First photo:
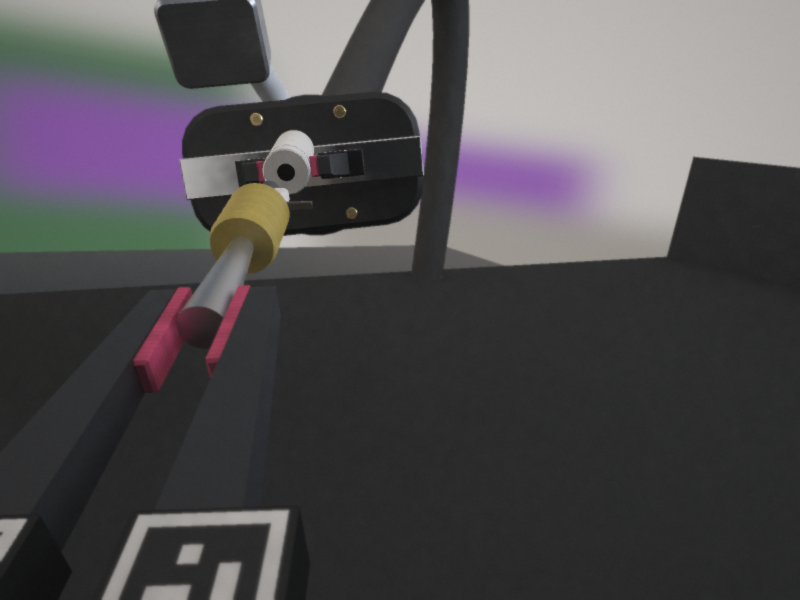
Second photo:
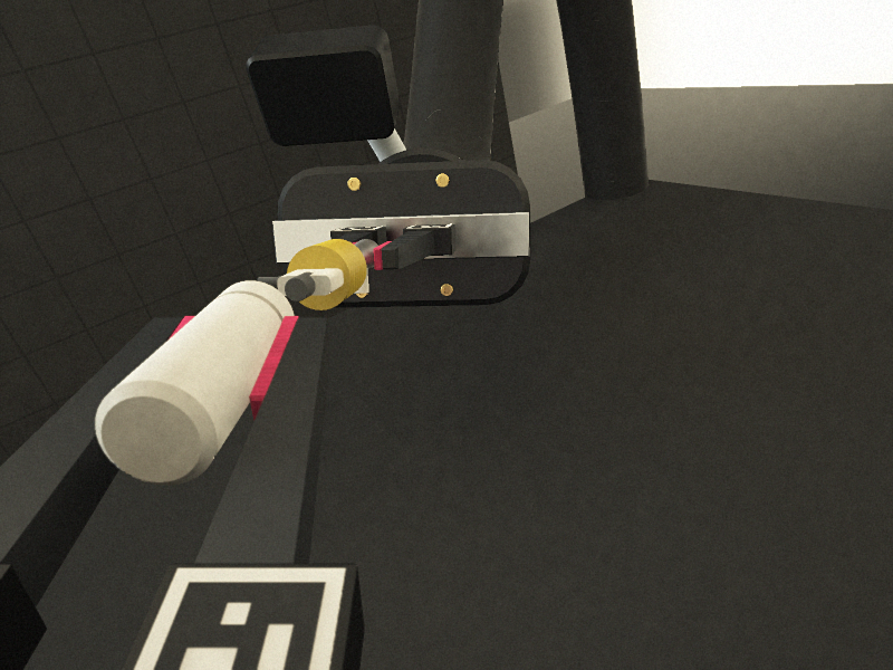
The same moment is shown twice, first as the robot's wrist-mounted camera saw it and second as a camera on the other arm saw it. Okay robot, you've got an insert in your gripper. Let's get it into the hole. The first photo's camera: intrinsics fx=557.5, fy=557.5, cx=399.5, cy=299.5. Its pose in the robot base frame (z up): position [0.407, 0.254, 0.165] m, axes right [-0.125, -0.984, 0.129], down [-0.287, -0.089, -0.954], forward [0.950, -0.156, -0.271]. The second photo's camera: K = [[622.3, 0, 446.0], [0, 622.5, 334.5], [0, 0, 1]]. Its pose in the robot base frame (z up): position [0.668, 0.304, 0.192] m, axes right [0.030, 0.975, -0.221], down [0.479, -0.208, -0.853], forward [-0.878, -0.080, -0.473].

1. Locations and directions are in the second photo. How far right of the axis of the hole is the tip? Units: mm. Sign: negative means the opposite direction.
+2.8
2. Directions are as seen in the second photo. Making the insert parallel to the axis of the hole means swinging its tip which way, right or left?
right
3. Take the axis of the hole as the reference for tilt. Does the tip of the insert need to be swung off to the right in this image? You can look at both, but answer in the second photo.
Yes.
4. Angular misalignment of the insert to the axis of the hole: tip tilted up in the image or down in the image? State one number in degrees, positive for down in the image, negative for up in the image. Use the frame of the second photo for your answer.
-7
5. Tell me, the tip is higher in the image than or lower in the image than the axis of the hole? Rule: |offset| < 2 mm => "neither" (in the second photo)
neither
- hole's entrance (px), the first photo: x=286, y=172
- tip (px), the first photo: x=270, y=189
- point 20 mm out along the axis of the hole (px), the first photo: x=280, y=188
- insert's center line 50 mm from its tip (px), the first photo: x=221, y=287
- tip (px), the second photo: x=295, y=289
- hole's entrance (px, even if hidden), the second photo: x=255, y=318
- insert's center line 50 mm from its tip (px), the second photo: x=356, y=259
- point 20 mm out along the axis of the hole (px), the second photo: x=284, y=284
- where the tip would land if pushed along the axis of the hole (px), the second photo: x=272, y=320
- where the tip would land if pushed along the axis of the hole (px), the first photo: x=276, y=174
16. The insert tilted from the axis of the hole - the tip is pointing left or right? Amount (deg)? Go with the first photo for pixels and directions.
right, 5°
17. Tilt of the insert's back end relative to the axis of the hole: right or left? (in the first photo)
left
